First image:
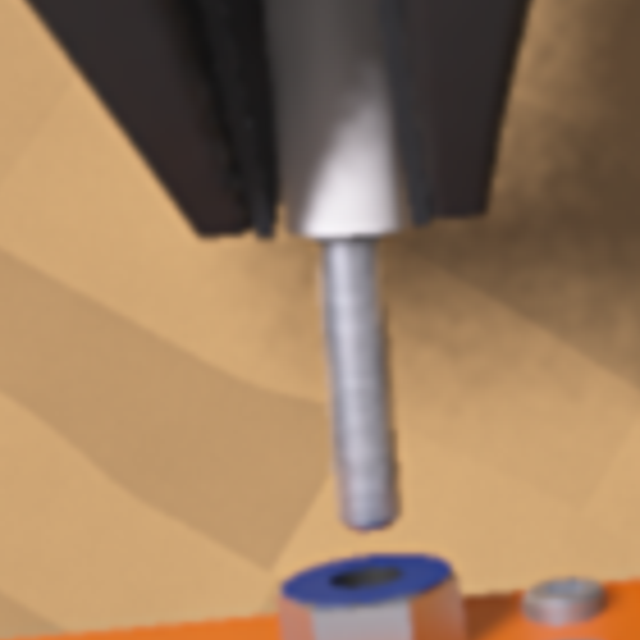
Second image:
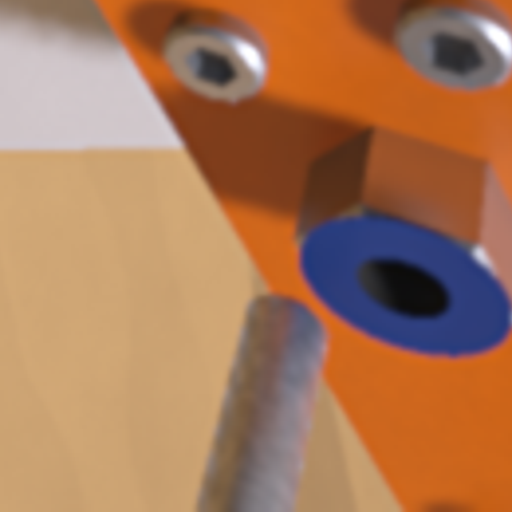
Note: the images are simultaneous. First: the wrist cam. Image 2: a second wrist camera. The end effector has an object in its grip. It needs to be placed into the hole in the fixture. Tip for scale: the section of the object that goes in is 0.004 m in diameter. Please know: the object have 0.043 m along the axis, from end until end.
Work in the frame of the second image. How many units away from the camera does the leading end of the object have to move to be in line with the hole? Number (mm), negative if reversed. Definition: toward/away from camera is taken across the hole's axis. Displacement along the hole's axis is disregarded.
-3
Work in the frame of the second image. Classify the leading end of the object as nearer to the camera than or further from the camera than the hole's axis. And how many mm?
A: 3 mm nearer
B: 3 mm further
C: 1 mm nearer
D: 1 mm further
B
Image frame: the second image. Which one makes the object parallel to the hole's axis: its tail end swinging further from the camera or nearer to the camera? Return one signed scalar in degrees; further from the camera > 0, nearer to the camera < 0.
2
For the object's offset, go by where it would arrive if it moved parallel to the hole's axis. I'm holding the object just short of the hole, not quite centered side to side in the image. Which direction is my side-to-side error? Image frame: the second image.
Leftward.
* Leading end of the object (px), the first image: [370, 525]
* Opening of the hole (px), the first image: [366, 577]
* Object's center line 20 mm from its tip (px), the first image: [344, 194]
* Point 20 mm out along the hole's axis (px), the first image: [324, 231]
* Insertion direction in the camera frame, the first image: [0.08, 0.97, 0.22]
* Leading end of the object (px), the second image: [288, 313]
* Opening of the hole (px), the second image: [403, 287]
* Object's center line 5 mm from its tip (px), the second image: [267, 405]
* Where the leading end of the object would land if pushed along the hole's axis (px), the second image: [294, 284]
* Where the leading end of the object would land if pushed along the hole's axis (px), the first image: [373, 551]
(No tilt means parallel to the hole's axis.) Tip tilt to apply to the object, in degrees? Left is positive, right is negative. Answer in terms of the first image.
-2°
